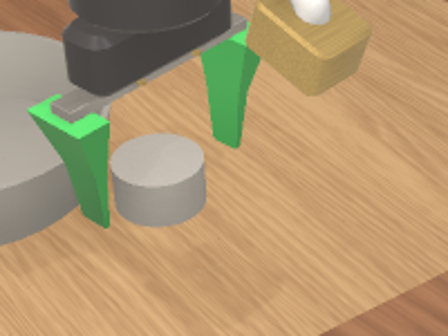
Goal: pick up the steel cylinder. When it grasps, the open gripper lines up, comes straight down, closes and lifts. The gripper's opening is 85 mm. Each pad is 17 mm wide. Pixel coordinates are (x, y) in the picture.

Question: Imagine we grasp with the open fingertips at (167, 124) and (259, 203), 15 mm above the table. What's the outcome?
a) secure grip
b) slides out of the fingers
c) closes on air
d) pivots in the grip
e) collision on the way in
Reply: b
